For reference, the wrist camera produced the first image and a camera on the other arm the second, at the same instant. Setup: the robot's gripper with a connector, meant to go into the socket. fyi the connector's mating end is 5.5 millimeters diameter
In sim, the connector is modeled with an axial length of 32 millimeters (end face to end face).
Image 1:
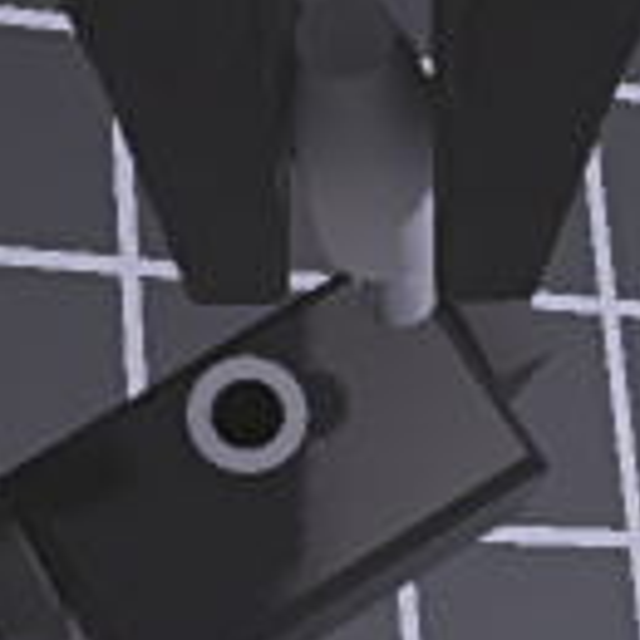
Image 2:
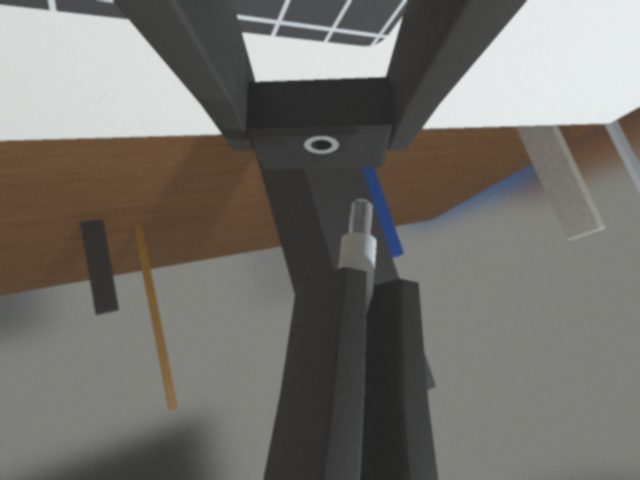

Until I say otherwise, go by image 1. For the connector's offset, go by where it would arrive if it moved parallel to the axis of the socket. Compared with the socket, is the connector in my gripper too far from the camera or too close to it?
It's too far from the camera.
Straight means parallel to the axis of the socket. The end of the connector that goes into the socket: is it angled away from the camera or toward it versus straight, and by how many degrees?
Toward the camera, 4°
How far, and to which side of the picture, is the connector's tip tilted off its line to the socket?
12° to the right
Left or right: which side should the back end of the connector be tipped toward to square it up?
Right
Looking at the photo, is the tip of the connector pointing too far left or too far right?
It's pointing too far right.
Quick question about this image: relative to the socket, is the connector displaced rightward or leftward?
It's displaced rightward.
